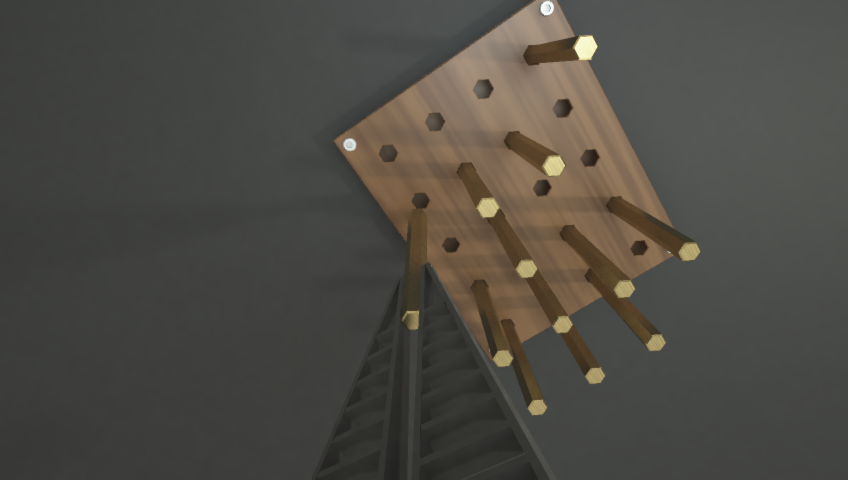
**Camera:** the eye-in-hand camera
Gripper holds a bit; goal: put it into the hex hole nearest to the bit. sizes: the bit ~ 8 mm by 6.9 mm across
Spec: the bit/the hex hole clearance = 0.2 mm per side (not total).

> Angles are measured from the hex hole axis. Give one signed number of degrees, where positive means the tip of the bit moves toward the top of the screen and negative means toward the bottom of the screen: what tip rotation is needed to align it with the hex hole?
-9.1
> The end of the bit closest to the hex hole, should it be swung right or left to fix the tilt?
It should be swung left.
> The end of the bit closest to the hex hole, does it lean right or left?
It leans right.
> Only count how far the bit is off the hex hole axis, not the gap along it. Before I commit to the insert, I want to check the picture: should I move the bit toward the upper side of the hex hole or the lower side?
Move it toward the upper side in the picture.
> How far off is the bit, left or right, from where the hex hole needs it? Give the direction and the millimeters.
1.7 mm left
